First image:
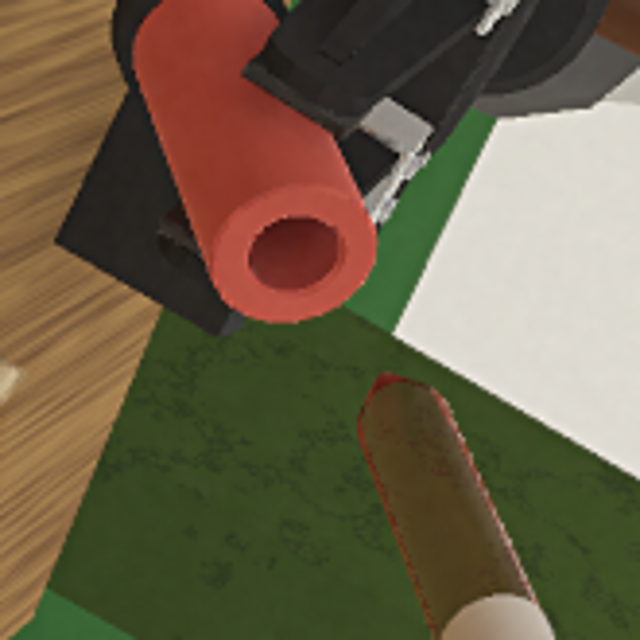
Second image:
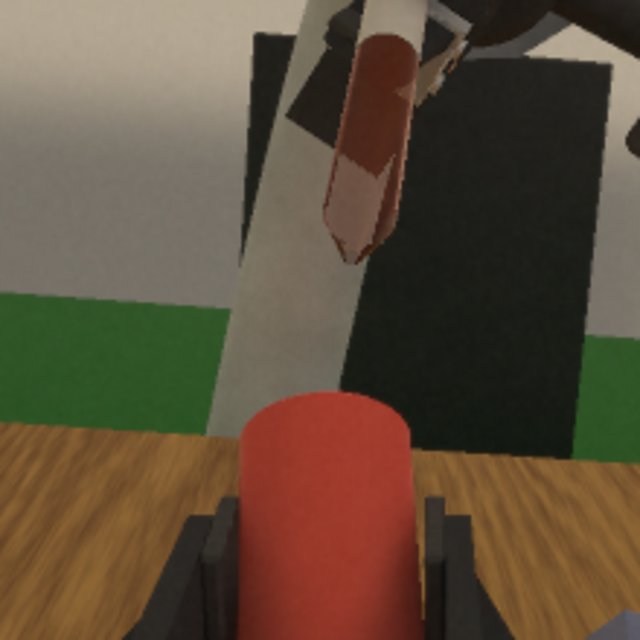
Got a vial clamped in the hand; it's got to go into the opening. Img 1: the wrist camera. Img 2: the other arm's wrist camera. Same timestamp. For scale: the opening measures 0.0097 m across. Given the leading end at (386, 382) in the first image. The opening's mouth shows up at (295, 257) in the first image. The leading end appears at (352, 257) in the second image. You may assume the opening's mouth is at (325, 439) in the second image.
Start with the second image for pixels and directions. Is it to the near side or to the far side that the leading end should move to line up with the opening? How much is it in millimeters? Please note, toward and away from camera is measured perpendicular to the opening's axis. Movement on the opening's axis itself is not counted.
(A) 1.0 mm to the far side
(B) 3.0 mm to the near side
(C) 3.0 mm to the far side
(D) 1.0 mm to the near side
A
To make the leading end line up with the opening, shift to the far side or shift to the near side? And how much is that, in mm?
1.0 mm to the far side
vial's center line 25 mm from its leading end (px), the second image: (373, 136)
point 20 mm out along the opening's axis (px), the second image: (320, 294)
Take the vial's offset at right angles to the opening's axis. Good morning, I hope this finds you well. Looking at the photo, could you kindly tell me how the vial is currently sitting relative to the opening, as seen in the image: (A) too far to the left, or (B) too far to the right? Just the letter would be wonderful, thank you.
B
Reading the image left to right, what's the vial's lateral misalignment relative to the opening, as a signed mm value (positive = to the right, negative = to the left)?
+3.8 mm
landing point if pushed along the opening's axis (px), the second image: (361, 432)
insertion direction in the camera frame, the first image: [-0.40, -0.69, 0.61]
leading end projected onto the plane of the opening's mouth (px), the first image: (321, 232)
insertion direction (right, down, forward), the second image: [0.07, 0.79, -0.61]
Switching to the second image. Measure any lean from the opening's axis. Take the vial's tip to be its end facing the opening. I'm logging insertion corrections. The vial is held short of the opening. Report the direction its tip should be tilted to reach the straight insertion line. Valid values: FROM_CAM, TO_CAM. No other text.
FROM_CAM
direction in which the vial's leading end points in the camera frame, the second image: [-0.07, 0.67, -0.74]
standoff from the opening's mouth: 24.4 mm
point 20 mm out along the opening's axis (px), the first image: (346, 379)
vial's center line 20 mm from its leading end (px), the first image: (431, 489)
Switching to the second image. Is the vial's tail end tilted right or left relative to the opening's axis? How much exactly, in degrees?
8° right
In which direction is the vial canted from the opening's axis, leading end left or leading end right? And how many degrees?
8° left
